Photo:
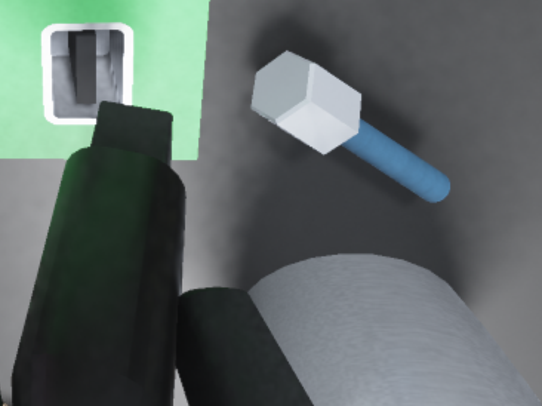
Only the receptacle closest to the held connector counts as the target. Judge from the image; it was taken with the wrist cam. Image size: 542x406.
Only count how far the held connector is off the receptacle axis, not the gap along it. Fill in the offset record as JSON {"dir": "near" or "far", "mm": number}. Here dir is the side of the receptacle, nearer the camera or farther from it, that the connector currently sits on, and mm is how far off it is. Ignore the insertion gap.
{"dir": "far", "mm": 4.4}

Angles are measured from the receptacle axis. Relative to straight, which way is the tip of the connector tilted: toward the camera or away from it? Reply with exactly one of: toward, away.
away

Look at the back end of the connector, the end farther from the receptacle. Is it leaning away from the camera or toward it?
Toward it

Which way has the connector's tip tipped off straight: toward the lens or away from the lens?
Away from the lens, by 10°.

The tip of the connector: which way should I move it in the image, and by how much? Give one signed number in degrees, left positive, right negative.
14°

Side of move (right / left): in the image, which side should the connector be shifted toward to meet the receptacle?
Left
